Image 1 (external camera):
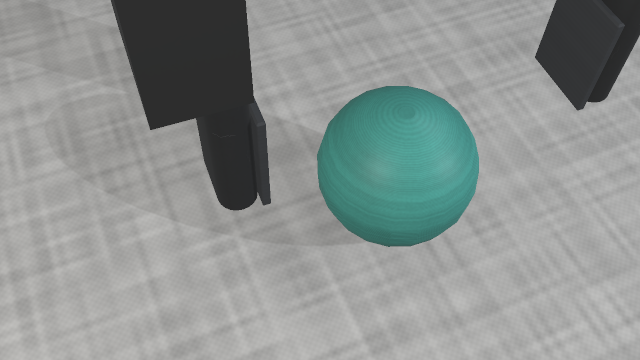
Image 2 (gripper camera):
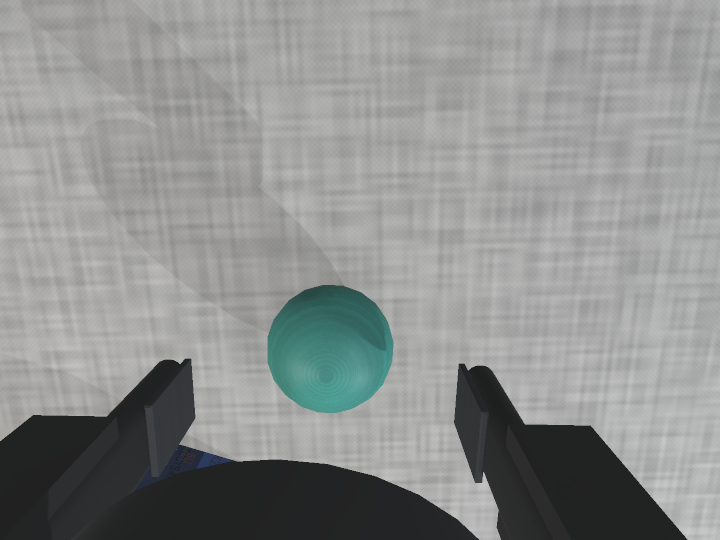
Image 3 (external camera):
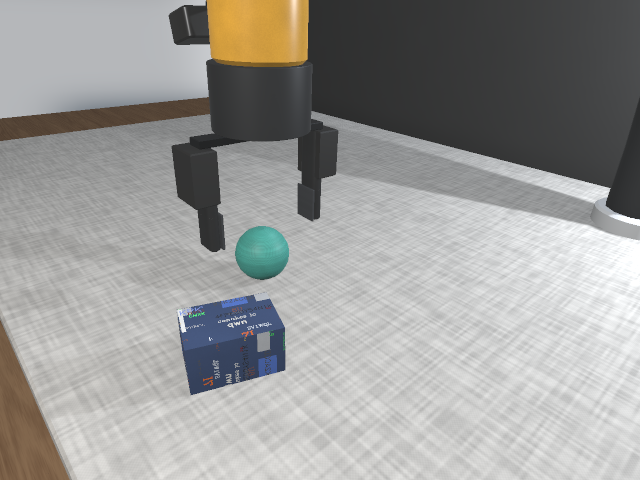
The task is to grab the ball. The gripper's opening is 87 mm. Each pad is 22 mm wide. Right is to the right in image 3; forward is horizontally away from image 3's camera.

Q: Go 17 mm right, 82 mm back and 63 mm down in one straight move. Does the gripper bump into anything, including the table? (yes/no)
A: yes
